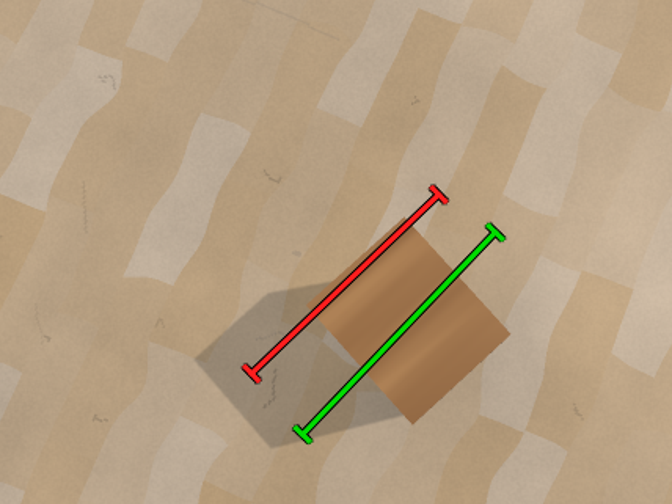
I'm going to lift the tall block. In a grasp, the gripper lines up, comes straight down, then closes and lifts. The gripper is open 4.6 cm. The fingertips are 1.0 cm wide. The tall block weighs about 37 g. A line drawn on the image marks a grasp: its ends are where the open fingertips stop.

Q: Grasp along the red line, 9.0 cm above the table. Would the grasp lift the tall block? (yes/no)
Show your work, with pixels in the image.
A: Open fingertips: (251, 373) and (438, 194)
Way in: clear.
The fingers overlap it by 0.7 cm from their tips.
Width at the pads: 2.2 cm
Once gripped, the pads press on it head-on.
Weight: about 37 g
Center of mass: (419, 329), 1.2 cm horizontally from the middle of where it's gripped
The pads can hold that.
Answer: yes
